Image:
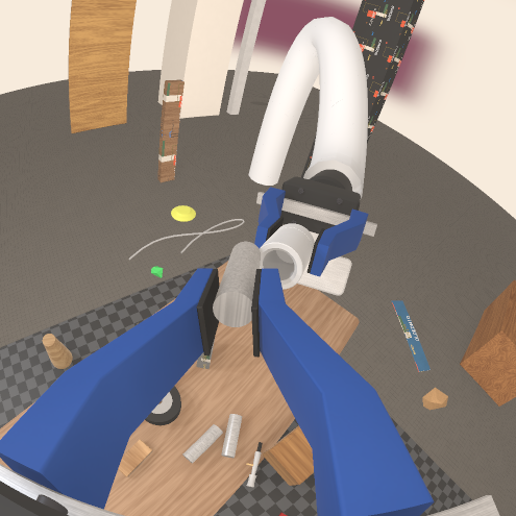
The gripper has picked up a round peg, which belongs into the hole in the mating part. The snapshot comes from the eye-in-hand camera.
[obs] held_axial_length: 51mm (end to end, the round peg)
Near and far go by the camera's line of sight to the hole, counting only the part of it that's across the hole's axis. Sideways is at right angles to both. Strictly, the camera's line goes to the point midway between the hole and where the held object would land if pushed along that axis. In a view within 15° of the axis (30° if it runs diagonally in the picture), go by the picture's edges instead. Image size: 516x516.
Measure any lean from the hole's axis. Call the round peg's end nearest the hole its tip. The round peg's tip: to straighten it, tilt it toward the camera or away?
Toward, by 11.1°.

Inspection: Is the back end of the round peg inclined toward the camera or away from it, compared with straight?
The back end is inclined 11.1° toward the camera.

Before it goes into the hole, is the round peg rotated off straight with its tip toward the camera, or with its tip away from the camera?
It's rotated with its tip away from the camera.

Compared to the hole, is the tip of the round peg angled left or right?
Left.

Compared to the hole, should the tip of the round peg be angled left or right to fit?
Right.

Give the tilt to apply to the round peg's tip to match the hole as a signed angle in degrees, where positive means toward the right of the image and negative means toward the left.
+13.1°

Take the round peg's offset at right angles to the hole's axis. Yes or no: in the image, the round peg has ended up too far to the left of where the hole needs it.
Yes

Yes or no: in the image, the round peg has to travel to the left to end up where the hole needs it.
No

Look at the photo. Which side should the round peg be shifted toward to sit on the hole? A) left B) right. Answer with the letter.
B
